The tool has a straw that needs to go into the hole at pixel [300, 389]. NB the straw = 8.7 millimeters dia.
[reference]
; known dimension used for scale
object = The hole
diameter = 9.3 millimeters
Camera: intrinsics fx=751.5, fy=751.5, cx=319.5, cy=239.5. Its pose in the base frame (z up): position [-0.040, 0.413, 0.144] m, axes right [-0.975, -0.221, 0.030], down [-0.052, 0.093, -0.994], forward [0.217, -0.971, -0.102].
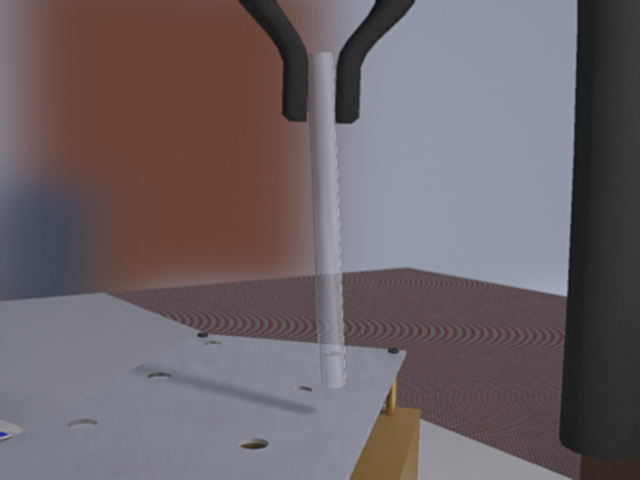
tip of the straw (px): (332, 383)
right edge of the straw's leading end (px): (345, 383)
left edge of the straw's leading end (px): (320, 384)
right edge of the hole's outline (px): (312, 390)
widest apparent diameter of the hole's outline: 24 px
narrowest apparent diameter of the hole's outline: 7 px
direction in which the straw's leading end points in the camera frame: [0.04, 0.98, 0.19]
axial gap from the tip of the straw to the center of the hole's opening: 12 mm
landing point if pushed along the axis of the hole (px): (331, 418)
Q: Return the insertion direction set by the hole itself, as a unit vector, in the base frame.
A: [0.00, 0.00, -1.00]
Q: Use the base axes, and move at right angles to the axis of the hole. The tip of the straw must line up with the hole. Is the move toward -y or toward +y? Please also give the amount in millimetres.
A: -y, 28 mm
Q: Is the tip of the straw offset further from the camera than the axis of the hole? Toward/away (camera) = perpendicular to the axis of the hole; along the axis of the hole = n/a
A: no
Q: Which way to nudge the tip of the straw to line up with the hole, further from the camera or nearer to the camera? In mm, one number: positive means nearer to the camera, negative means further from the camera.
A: -31
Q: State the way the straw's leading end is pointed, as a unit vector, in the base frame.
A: [-0.05, -0.10, -0.99]
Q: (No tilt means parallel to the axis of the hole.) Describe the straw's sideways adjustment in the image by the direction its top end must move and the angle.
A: Right, 4.2°
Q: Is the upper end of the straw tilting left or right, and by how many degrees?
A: Left, 4.2 degrees
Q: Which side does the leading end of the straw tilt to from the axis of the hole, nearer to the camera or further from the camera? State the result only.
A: further
